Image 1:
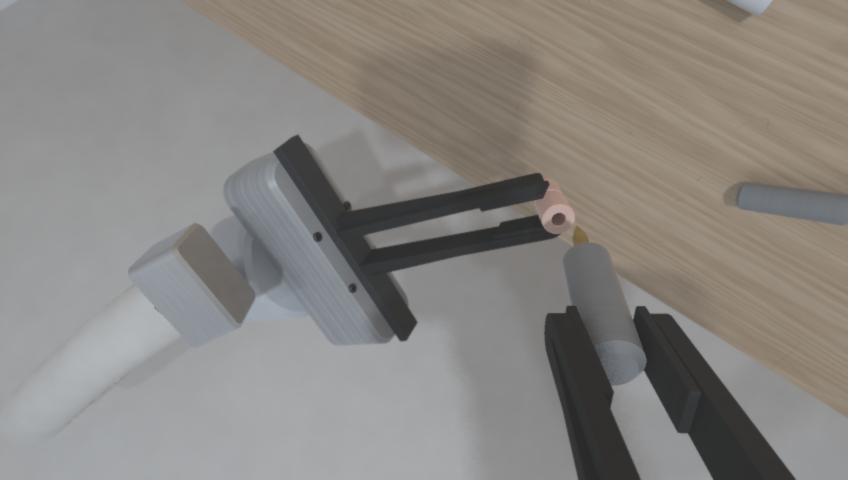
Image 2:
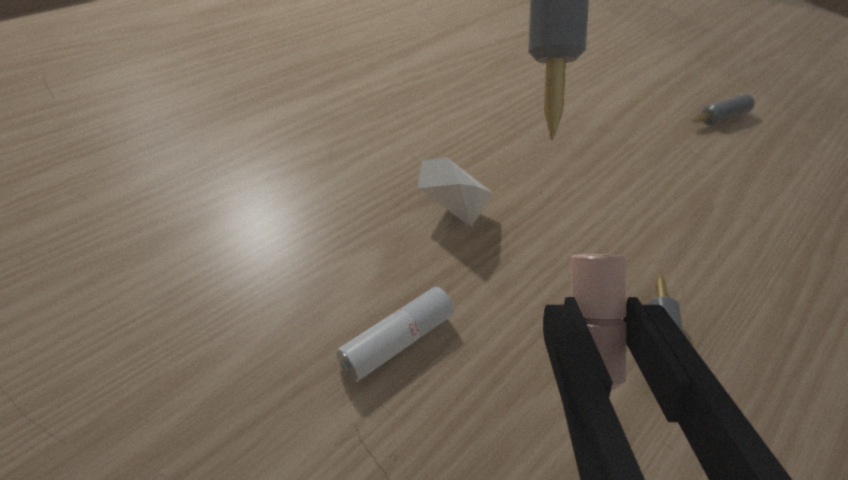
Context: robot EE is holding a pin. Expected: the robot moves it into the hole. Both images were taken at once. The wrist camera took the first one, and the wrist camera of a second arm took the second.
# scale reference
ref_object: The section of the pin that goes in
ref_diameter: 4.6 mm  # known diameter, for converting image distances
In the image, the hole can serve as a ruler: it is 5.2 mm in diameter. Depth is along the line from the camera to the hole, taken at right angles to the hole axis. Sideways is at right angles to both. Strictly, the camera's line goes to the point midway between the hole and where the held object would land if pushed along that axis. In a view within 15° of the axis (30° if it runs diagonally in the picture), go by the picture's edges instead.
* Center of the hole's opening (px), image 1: (558, 219)
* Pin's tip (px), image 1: (576, 226)
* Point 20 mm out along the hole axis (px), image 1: (571, 244)
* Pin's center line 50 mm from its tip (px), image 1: (605, 331)
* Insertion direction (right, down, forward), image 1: [0.01, -0.45, 0.89]
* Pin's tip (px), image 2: (552, 139)
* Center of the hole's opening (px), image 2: (598, 255)
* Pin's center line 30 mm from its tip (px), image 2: (558, 9)
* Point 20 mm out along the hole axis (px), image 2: (598, 170)
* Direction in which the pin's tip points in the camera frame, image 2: [-0.02, 0.99, 0.14]
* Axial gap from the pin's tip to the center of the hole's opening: 28 mm
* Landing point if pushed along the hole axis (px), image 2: (552, 255)
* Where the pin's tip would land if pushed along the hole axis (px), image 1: (557, 193)
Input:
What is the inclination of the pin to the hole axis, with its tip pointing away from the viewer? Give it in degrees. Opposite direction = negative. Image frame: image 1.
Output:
-1
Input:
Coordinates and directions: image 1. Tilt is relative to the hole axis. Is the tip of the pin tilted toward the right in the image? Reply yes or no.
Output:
yes
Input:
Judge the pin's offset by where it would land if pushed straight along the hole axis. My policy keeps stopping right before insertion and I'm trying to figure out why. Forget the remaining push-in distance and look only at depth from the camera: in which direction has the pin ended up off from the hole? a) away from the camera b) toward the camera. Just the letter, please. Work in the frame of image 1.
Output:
b
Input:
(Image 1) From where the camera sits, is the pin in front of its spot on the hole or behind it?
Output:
in front
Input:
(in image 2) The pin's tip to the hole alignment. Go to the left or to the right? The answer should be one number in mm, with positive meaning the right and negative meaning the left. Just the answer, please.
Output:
10
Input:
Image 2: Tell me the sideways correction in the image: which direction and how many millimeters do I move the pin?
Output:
Right, 10 mm
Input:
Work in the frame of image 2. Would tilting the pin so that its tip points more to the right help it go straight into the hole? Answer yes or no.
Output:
yes
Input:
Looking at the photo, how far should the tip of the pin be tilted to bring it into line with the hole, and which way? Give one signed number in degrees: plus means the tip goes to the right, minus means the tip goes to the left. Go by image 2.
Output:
3°
